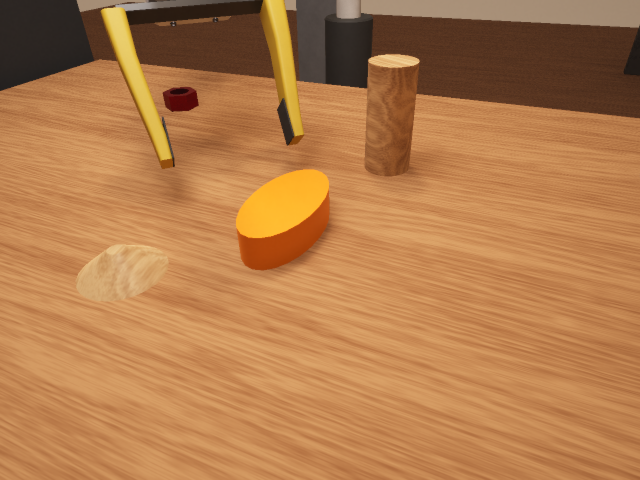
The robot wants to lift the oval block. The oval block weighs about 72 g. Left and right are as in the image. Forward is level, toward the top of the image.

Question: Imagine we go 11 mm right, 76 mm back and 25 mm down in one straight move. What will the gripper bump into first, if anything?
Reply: The oval block
